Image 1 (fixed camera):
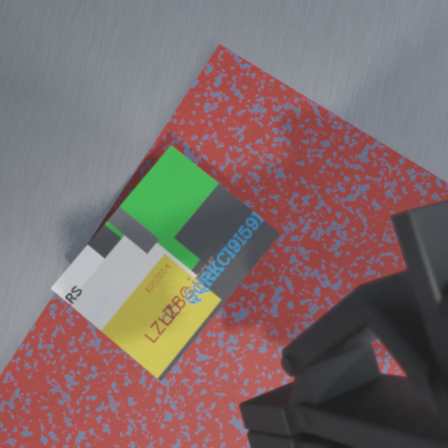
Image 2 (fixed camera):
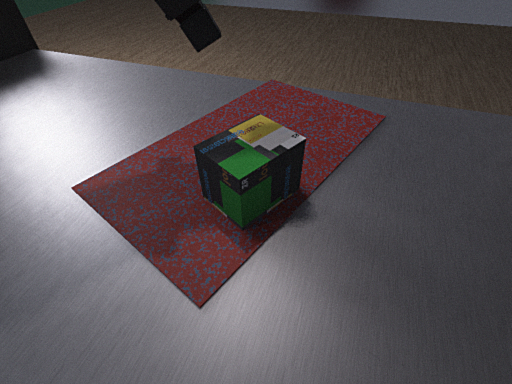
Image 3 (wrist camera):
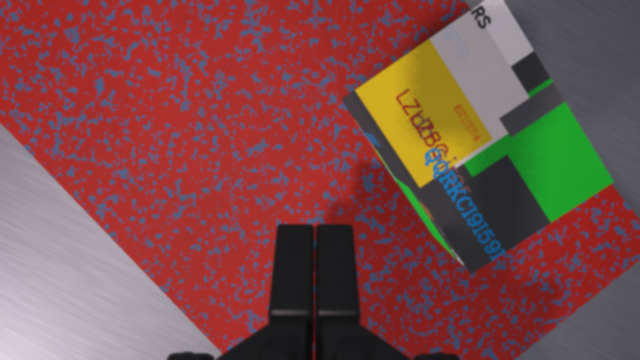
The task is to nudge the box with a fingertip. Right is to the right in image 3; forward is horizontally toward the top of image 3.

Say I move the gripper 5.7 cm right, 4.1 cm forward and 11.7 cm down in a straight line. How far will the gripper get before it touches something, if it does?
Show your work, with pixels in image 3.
Path of the gripper's tip: [314, 264] to [436, 105]
Height above the table: 13.8 cm to 2.2 cm
After 7.6 cm, a finger hits the box at [407, 179].
Answer: About 7.6 cm
